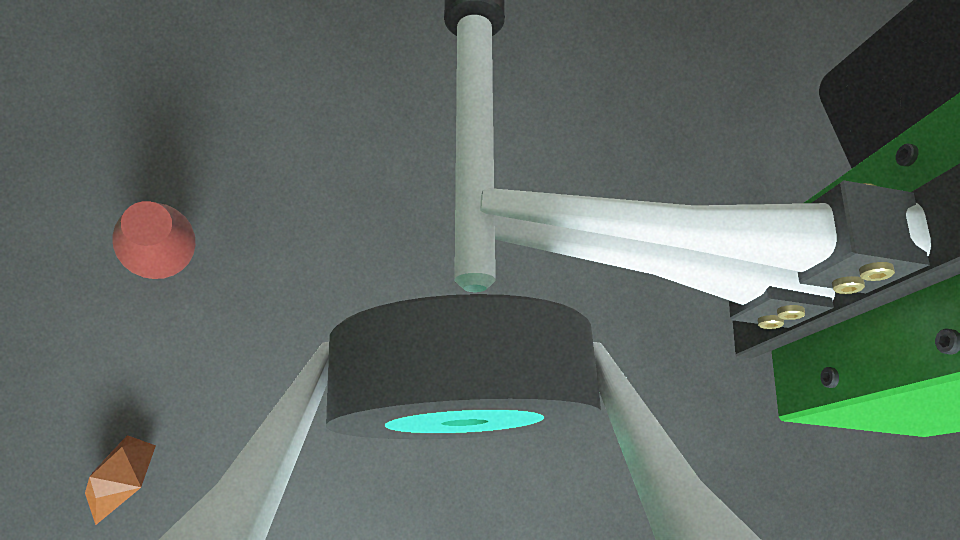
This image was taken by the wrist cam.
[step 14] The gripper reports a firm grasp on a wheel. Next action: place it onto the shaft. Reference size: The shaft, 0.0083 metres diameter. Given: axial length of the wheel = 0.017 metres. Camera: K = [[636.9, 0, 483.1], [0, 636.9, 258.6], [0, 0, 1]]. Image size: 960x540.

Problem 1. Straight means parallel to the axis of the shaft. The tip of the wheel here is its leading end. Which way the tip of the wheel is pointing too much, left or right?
It points too much to the left.
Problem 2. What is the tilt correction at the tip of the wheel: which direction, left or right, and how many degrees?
Right, 3°
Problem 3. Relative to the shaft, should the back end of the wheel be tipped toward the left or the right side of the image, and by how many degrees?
Toward the left side, 3 degrees
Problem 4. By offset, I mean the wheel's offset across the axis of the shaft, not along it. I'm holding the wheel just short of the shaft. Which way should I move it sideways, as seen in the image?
Right.
